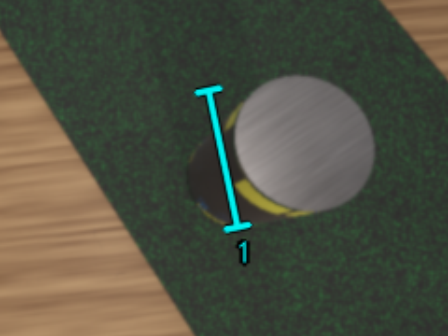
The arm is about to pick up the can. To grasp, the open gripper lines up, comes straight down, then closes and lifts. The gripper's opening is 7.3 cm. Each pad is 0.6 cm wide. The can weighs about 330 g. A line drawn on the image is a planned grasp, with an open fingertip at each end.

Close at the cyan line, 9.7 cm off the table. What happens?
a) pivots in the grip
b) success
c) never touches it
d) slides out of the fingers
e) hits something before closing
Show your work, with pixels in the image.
Open fingertips: (208, 90) and (237, 227)
Way in: clear.
The fingers overlap it by 2.5 cm from their tips.
They meet a corner or a slope.
That's too steep for friction to hold.
Answer: d
